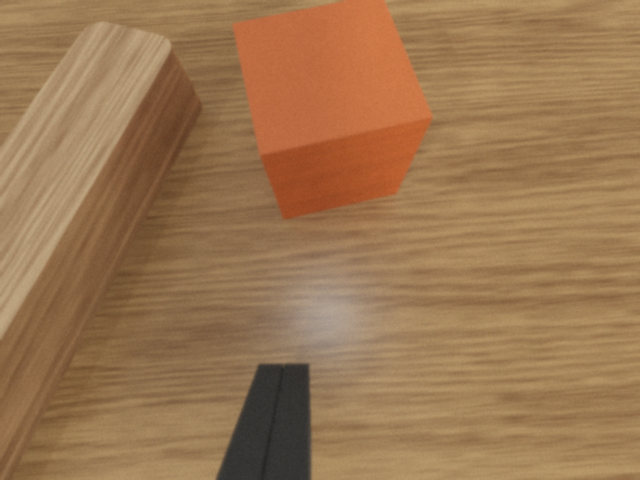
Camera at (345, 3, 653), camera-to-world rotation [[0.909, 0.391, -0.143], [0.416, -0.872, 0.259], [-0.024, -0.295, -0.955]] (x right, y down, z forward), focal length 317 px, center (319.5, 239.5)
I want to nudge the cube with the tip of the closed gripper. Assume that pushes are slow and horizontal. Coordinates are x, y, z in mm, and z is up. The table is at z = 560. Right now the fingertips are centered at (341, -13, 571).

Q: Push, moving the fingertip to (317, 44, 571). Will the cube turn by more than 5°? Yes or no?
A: Yes

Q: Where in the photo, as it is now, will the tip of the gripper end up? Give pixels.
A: (296, 163)

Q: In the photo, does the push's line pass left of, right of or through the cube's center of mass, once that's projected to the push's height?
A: Left of it
